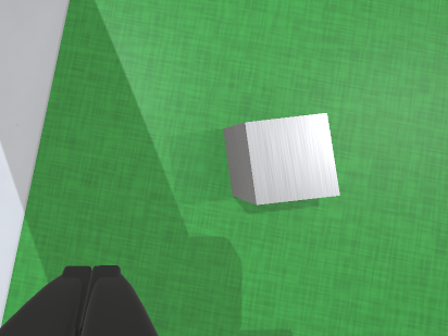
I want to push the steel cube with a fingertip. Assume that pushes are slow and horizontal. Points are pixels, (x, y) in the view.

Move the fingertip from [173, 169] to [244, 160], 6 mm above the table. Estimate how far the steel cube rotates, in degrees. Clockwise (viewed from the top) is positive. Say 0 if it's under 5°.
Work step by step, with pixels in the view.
In the view, it goes mostly right.
The center of mass is at [275, 158]. Projected to the push's height, it's at [264, 158].
The push's line passes through the center of mass.
Pushing right, through the center of mass, slides it with almost no turn.
Answer: 0
